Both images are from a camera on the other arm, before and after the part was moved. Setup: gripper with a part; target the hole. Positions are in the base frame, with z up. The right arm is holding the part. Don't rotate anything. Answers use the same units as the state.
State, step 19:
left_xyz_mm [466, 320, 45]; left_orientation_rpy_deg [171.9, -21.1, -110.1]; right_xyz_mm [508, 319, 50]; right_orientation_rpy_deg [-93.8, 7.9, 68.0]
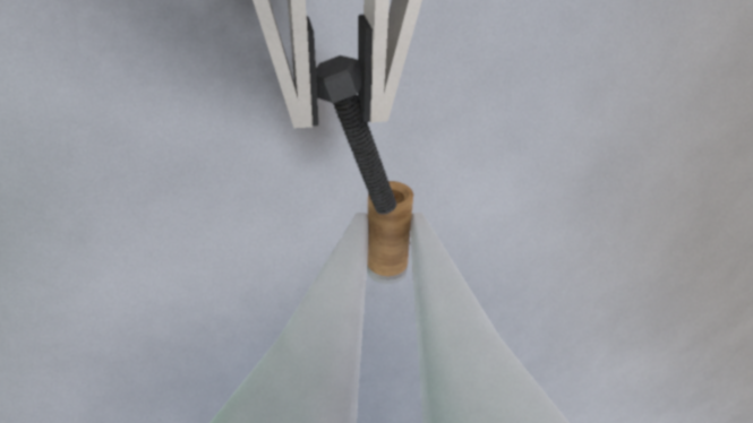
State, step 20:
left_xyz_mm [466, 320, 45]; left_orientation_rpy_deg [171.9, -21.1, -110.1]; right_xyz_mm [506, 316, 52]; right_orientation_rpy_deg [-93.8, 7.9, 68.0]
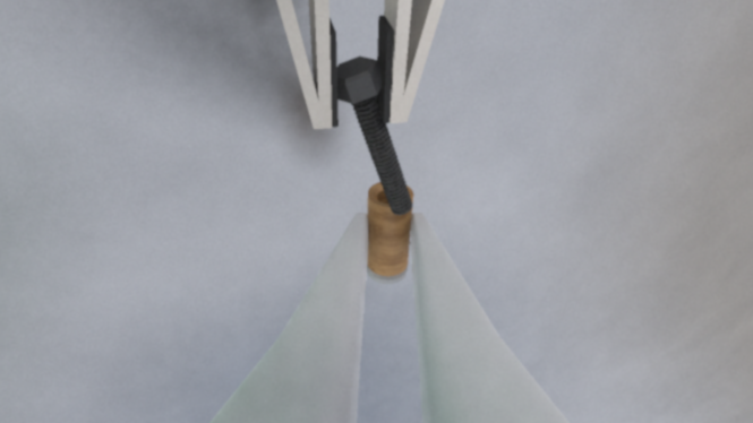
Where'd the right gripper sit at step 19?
[508, 319, 50]
